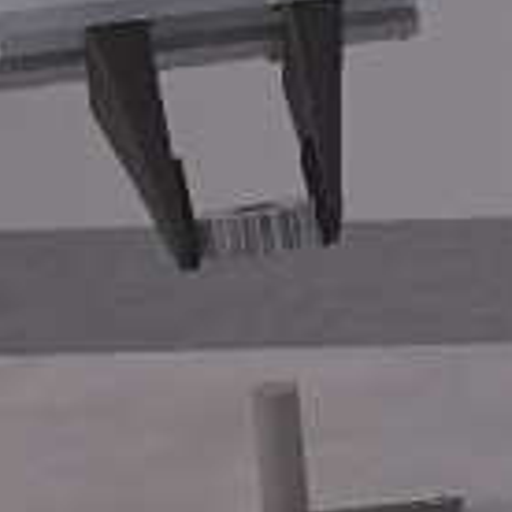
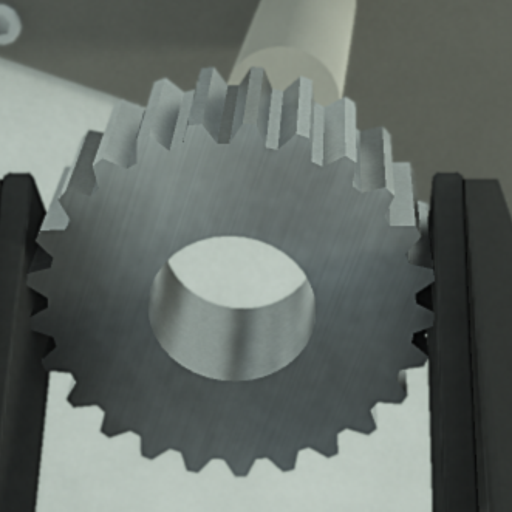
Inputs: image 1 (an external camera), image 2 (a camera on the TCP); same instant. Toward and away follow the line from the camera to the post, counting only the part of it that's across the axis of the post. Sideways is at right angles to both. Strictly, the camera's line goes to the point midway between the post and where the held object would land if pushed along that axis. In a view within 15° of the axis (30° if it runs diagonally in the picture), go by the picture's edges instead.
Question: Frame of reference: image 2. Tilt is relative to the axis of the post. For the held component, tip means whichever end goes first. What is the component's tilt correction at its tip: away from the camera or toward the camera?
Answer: The tip needs 4° away from the camera.
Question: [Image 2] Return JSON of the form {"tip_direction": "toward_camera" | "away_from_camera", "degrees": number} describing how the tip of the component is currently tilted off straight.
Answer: {"tip_direction": "toward_camera", "degrees": 4}
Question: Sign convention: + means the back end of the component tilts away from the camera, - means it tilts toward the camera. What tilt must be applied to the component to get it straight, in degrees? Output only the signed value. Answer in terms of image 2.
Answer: -4
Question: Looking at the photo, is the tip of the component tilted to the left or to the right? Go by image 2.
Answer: To the left.
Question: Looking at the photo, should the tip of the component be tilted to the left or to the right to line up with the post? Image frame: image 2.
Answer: To the right.
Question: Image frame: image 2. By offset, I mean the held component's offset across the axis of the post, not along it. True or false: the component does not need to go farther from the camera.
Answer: False
